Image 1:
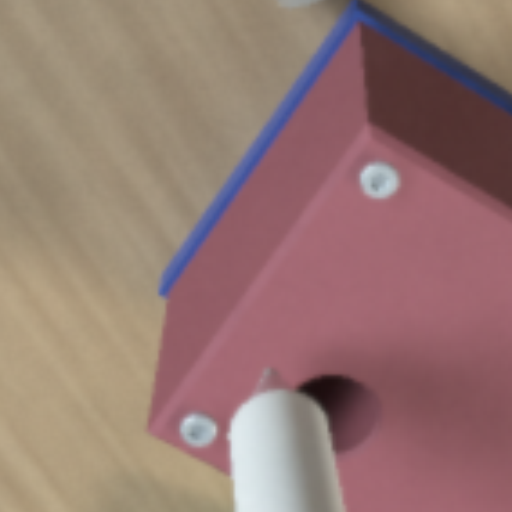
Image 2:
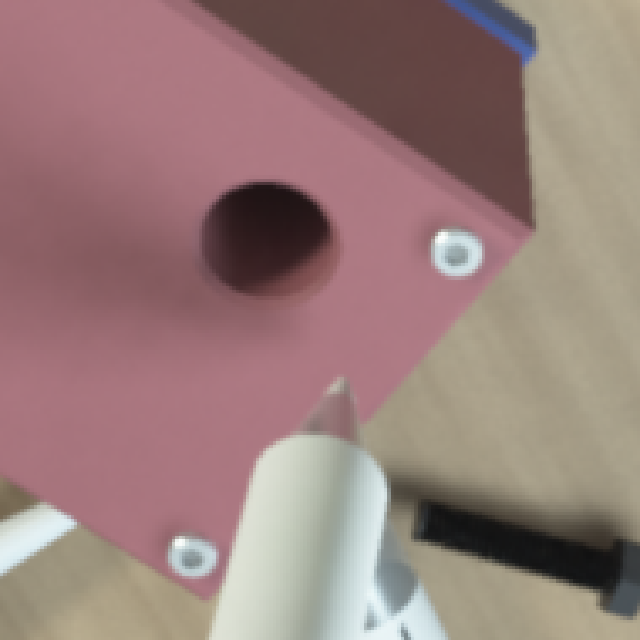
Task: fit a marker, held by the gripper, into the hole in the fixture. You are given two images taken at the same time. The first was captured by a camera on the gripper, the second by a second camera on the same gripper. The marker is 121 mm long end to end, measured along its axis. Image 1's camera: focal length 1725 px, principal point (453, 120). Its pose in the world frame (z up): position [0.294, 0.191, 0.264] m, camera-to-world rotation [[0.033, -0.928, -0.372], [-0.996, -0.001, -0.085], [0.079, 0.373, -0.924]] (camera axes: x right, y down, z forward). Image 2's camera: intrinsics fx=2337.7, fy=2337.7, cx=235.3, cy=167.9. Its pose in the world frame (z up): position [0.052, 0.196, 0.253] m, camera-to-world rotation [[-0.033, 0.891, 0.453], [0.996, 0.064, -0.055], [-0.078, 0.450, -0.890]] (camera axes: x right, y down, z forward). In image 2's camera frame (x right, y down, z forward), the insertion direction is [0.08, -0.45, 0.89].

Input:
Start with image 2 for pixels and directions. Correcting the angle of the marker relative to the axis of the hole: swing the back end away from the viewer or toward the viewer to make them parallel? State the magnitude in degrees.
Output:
3.1° toward
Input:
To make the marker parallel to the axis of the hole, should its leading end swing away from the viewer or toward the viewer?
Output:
Away
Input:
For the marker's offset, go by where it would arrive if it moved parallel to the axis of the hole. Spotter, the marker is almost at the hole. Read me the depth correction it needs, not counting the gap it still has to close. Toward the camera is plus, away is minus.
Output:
+11.0 mm
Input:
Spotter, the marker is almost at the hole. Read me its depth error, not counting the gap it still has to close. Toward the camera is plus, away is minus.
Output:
-11.0 mm
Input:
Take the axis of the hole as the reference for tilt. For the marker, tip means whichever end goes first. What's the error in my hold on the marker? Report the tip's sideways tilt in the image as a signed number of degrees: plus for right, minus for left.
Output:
4.8°
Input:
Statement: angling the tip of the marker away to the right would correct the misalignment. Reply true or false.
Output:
false
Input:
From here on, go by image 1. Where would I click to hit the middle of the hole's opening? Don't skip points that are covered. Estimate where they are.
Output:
(331, 417)
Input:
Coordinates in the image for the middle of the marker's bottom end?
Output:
(269, 371)
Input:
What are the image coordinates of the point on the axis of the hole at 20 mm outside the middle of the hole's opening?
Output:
(333, 498)
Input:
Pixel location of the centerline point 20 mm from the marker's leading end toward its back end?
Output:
(280, 444)
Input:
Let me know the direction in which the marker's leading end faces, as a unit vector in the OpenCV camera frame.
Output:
[-0.17, -0.32, 0.93]
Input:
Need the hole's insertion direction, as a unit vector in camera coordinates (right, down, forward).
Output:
[-0.08, -0.37, 0.92]
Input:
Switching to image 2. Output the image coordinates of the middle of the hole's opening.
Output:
(265, 245)
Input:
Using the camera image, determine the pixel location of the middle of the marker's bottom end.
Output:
(343, 382)
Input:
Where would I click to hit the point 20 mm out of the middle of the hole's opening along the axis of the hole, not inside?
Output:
(251, 350)
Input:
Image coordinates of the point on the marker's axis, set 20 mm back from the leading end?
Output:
(315, 507)
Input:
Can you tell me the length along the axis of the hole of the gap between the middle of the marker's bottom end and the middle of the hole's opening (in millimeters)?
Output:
6.2
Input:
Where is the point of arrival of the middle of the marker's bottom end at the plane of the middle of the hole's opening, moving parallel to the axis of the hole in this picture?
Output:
(345, 349)
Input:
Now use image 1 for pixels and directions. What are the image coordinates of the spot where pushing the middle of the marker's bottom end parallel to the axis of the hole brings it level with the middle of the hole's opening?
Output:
(270, 348)
